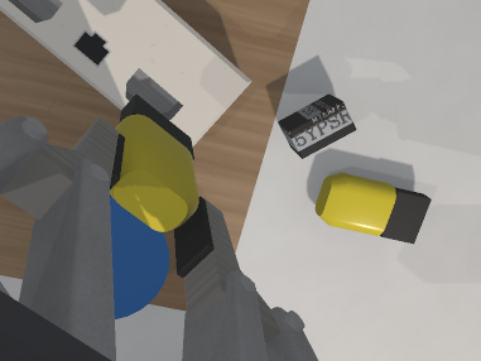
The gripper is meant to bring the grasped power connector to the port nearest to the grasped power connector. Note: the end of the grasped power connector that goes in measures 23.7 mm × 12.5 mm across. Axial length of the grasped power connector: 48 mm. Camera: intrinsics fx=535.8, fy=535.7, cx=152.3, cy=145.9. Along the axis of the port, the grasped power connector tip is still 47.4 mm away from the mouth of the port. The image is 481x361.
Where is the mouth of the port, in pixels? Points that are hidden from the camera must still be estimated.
(151, 98)

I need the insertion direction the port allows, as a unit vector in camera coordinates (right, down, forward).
[-0.01, -0.26, 0.96]

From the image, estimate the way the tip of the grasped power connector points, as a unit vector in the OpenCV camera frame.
[0.00, -0.40, 0.92]

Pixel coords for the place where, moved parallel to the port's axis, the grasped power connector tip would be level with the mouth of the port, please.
(150, 102)

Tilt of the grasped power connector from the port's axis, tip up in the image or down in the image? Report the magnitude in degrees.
up, 8.3 degrees

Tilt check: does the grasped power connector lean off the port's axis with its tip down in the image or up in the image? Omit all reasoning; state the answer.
up

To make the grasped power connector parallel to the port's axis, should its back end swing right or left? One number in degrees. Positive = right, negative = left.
0.9

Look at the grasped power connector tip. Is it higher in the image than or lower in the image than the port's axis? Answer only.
lower

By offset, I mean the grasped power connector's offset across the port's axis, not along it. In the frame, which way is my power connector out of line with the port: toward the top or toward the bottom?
bottom

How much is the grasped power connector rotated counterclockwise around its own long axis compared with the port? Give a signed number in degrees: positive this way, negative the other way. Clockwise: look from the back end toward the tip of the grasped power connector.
0.0
